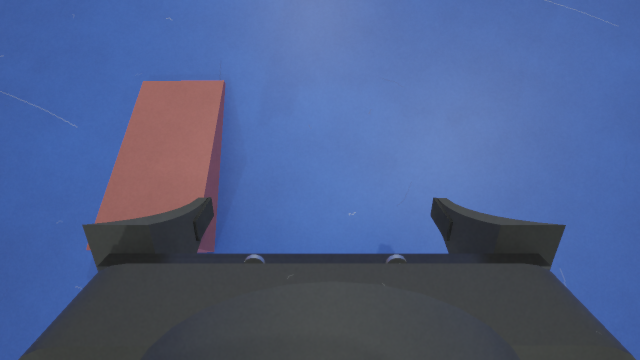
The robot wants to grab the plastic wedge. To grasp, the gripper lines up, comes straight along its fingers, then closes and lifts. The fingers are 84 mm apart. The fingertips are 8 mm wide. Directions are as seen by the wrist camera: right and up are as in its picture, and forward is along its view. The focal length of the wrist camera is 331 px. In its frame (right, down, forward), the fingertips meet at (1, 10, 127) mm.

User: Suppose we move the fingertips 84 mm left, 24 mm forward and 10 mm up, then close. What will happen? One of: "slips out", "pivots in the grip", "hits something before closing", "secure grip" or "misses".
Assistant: secure grip

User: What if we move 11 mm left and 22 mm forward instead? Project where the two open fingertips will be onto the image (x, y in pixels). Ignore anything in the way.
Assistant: (203, 202) and (389, 202)

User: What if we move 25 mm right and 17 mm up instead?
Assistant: (278, 161) and (496, 162)

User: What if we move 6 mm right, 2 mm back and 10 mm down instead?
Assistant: (228, 232) and (450, 232)

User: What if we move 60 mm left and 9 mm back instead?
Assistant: (38, 208) and (273, 208)

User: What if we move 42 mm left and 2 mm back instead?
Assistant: (99, 206) and (322, 206)

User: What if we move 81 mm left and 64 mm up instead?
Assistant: (0, 39) and (220, 40)
